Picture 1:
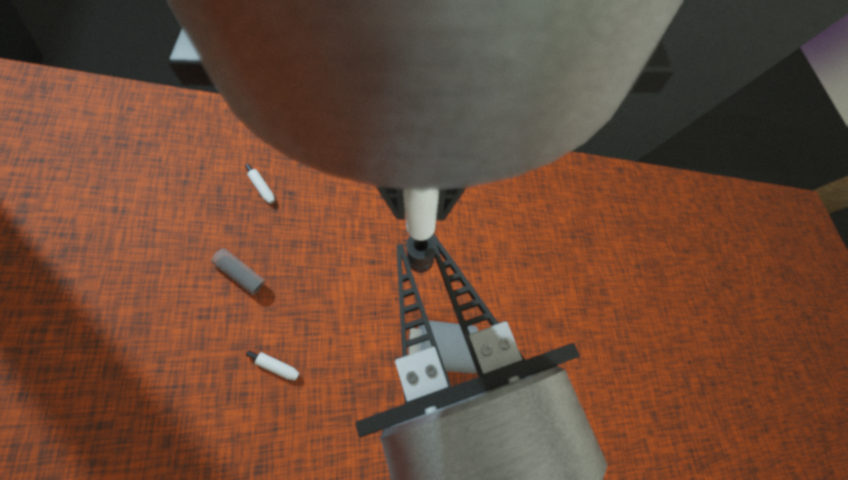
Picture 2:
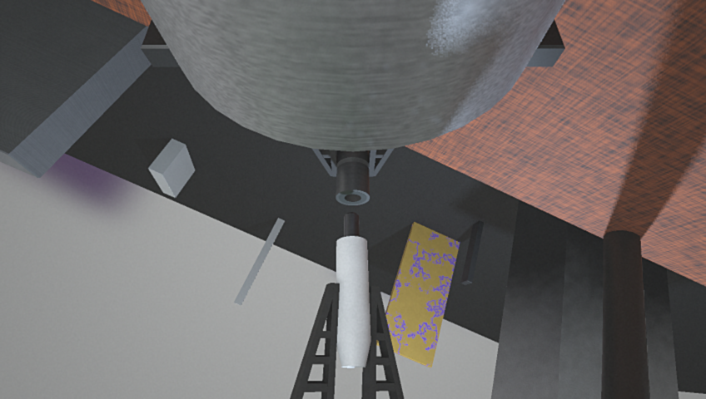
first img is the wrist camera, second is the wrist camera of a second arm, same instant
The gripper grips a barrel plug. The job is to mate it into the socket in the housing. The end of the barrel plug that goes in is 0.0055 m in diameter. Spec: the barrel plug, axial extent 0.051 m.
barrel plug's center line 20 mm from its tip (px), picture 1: (420, 218)
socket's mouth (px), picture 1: (420, 244)
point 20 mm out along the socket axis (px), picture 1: (421, 227)
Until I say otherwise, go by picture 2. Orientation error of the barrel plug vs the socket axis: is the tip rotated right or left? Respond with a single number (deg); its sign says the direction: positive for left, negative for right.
1
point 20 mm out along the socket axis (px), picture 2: (352, 249)
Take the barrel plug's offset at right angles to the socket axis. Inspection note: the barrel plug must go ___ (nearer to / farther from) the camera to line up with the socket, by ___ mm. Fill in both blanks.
Nearer to, 1.8 mm
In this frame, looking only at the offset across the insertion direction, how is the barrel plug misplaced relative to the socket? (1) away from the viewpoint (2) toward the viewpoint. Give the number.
1
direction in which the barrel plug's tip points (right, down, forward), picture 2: [-0.02, -0.87, 0.49]
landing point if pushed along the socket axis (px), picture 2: (351, 200)
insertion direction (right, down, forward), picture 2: [0.00, -0.89, 0.46]
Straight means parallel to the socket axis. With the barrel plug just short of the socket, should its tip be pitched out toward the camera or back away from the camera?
Out toward the camera
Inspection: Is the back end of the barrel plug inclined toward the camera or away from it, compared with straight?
The back end is inclined 2° toward the camera.
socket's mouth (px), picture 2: (352, 197)
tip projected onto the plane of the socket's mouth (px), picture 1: (420, 240)
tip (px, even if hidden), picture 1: (420, 235)
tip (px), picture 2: (351, 214)
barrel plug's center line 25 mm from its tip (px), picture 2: (352, 281)
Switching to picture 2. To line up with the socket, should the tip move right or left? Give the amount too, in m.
right, 0.0005 m
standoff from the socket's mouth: 0.0059 m
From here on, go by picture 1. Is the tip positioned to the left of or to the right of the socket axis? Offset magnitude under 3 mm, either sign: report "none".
none
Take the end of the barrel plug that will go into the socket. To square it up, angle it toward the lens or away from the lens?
Toward the lens
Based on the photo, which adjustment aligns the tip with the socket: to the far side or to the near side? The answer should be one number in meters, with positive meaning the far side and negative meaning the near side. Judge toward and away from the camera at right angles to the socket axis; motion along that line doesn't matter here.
-0.0019
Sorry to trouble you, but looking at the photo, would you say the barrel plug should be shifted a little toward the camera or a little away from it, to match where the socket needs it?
toward
